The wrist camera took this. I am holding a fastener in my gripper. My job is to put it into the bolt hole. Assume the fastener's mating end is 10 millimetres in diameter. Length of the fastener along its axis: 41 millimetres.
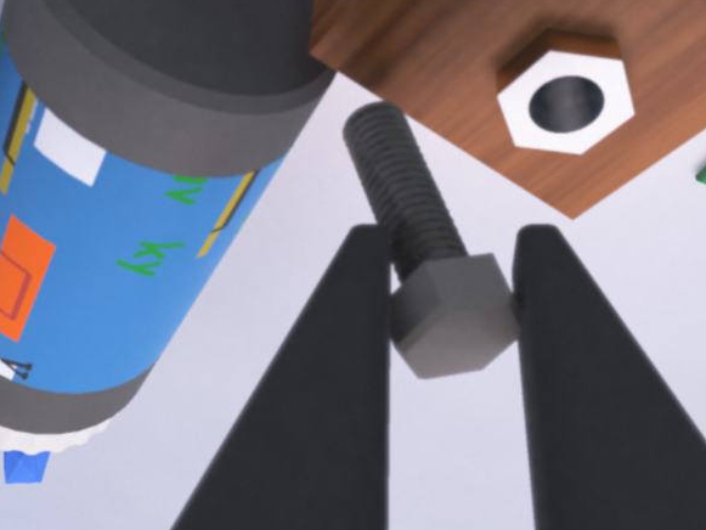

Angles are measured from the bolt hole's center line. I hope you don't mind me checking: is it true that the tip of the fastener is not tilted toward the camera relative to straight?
No
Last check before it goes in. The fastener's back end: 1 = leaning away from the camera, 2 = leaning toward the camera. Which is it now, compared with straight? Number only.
1
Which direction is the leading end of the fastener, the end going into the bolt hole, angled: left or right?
left
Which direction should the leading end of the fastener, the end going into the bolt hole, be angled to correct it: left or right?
right
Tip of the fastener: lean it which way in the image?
Right
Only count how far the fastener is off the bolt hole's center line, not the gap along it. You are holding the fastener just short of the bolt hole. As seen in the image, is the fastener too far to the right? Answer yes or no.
No
